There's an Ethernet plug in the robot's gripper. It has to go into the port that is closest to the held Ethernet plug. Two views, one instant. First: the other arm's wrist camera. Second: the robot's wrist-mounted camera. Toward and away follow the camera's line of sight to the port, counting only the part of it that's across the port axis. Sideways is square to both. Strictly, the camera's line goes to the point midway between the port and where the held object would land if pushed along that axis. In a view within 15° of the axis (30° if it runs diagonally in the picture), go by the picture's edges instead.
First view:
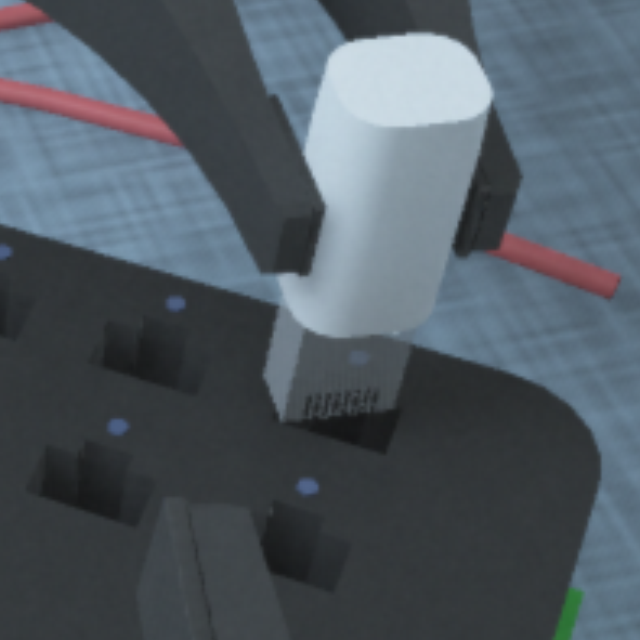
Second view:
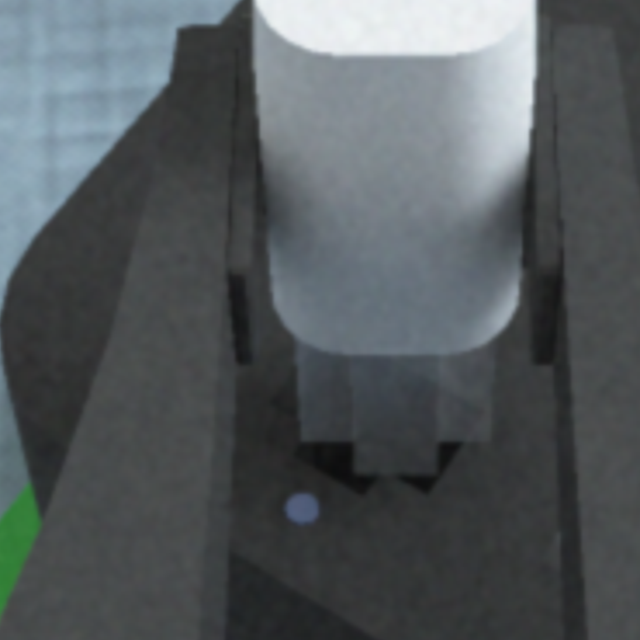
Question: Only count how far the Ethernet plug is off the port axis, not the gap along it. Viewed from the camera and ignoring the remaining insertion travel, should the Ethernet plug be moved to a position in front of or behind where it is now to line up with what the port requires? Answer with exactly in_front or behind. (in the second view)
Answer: behind

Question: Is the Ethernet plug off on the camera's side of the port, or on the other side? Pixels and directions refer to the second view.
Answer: the camera's side

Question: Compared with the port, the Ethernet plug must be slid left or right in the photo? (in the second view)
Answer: Left

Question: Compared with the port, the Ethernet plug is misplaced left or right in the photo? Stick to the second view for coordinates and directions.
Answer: Right

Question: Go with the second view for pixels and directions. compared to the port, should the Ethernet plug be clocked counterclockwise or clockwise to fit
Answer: clockwise
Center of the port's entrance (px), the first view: (336, 414)
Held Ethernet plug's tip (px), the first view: (327, 393)
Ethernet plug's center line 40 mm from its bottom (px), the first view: (403, 100)
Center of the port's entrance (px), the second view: (376, 407)
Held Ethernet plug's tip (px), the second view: (396, 396)
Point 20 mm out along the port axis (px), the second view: (374, 231)
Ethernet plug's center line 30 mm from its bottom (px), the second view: (394, 108)
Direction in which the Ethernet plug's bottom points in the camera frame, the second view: [0.00, 0.65, 0.76]
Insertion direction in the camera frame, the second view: [0.00, 0.65, 0.76]
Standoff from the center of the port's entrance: 2.7 mm
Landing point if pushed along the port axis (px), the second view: (396, 418)
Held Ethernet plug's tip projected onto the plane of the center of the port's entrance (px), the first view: (323, 410)

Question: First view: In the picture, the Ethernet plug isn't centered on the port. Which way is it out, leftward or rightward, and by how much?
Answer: Leftward, 1.4 mm
